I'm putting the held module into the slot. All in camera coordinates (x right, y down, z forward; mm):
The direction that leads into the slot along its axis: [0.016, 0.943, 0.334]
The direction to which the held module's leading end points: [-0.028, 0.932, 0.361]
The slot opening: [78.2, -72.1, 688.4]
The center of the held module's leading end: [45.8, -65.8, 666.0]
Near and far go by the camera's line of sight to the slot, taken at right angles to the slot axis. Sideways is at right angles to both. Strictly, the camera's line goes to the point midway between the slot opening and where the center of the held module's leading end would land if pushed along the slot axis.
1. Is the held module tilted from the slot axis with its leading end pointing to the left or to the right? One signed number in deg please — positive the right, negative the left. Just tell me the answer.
-3

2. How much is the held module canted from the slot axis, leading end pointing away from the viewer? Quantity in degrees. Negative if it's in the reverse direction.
1

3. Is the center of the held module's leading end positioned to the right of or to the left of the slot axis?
left

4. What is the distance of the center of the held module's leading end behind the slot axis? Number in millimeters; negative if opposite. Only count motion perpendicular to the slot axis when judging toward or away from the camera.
-26.0
